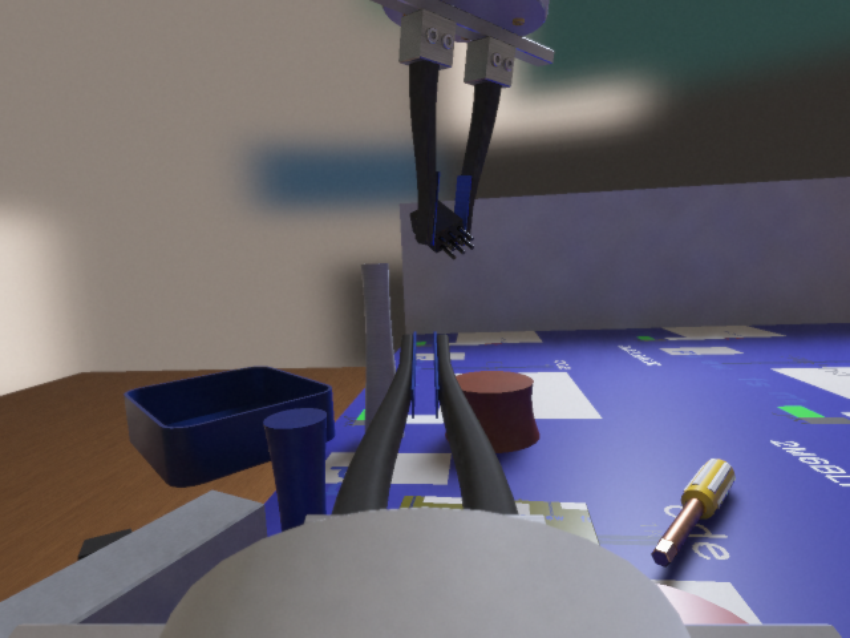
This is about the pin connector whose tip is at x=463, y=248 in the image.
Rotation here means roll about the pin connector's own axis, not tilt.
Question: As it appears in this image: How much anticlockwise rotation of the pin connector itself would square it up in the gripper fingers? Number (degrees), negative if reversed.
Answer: -31
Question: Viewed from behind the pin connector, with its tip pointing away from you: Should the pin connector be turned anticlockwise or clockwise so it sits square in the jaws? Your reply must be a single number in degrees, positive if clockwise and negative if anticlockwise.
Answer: -31
